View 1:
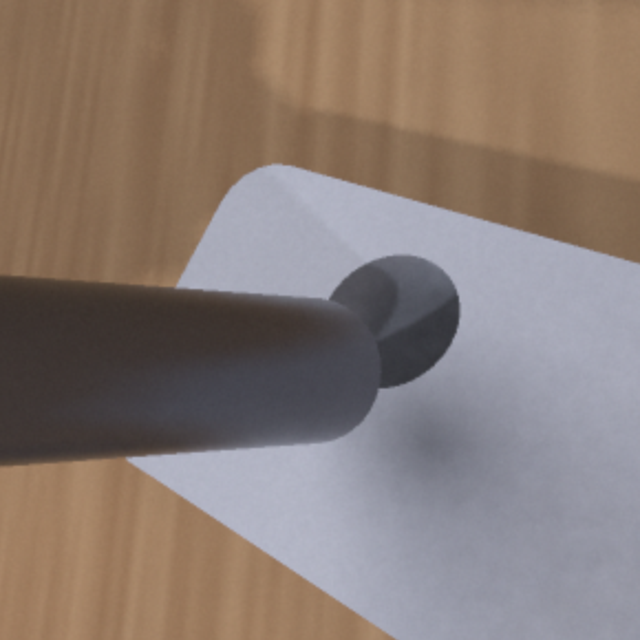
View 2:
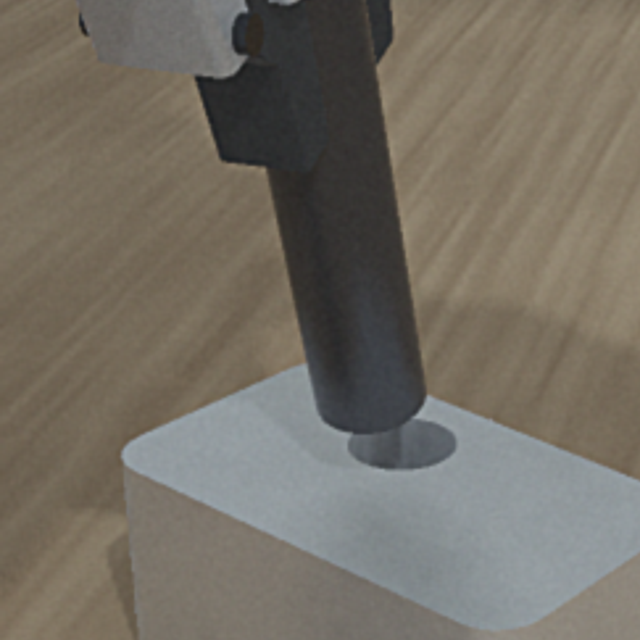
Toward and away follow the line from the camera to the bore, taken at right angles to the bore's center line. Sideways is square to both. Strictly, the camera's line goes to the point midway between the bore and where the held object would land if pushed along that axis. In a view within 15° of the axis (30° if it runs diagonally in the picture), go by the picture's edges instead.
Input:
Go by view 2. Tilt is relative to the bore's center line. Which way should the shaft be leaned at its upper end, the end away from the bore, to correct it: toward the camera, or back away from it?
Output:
Back away from it
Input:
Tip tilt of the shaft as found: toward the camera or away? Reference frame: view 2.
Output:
As found, the tip is tilted 14° away from the camera.
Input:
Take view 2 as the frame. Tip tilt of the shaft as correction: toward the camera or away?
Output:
As correction, the tip should be tilted 14° toward the camera.
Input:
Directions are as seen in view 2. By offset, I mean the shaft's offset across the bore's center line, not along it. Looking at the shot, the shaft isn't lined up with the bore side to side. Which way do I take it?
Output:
Right
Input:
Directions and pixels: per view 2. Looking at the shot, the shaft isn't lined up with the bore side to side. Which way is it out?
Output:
Left
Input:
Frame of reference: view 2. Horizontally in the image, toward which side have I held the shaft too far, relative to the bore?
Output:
The left.
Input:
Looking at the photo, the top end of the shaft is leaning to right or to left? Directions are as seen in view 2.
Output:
left
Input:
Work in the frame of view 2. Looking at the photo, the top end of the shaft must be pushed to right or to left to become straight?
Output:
right
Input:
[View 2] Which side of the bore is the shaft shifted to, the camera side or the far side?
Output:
The camera side, 8.3 mm.
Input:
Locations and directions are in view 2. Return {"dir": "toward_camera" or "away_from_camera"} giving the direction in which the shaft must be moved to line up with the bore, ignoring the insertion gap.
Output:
{"dir": "away_from_camera"}
